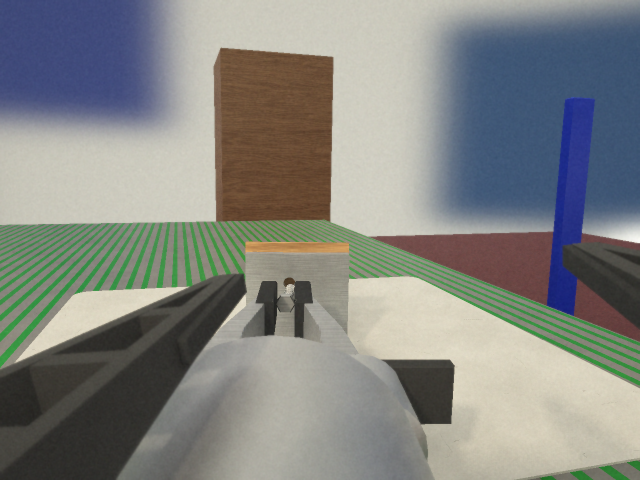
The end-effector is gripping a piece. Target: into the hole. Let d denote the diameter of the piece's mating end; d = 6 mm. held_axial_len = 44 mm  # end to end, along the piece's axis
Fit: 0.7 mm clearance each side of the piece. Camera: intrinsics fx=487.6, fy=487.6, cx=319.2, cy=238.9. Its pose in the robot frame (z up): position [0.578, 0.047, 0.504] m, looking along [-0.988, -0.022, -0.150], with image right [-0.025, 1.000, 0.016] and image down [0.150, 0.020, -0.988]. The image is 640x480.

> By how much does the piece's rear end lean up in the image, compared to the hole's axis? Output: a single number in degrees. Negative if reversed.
4.0
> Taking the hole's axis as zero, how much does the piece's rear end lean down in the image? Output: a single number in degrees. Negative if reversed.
-4.0
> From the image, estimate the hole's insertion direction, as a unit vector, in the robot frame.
[-1.00, -0.07, 0.00]
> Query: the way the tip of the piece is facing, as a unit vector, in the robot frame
[-1.00, -0.02, -0.07]
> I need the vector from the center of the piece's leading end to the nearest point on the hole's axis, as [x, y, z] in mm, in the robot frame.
[0.1, -1.0, 0.9]
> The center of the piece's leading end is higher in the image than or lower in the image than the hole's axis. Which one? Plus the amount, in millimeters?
lower, 0.9 mm
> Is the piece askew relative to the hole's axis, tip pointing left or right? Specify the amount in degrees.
right, 3.0 degrees
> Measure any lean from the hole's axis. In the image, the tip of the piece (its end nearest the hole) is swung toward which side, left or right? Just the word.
right
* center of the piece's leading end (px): (290, 288)
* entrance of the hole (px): (289, 283)
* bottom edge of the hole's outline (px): (289, 288)
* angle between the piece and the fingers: 5.0 degrees
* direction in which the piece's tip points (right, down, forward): [0.00, -0.08, 1.00]
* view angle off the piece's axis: 11.1 degrees
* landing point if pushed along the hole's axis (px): (290, 284)
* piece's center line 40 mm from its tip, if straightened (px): (289, 307)
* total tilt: 5.0 degrees
